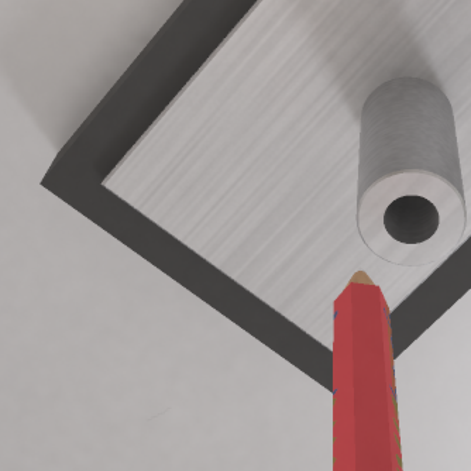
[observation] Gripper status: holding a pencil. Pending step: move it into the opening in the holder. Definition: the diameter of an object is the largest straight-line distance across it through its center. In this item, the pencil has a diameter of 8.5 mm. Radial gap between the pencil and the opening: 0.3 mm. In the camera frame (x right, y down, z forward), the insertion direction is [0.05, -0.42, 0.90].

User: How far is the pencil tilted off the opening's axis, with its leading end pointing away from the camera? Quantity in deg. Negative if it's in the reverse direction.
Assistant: +3
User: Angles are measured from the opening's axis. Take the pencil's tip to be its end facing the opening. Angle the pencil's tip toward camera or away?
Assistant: toward
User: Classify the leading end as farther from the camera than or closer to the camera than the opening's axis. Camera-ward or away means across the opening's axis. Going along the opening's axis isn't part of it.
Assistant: farther
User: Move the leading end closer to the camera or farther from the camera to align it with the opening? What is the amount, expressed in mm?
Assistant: closer, 5.2 mm
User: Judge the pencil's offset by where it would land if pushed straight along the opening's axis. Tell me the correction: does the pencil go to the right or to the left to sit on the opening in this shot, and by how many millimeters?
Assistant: To the right, 8.2 millimeters
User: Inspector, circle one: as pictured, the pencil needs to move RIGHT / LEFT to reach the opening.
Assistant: Right
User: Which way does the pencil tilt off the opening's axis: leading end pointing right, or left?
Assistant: left
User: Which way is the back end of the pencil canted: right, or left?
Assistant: It's canted right.
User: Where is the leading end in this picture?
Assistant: [359, 269]
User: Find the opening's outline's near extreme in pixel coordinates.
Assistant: [411, 195]
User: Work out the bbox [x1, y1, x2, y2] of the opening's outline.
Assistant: [383, 195, 439, 244]
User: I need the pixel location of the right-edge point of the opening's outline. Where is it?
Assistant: [439, 219]
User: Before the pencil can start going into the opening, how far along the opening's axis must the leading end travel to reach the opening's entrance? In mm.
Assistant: 6.8 mm
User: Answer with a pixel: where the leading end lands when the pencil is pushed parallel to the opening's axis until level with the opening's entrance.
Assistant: [360, 247]
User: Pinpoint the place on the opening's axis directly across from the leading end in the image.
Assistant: [412, 240]
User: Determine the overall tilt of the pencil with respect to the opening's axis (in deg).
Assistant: 4 deg
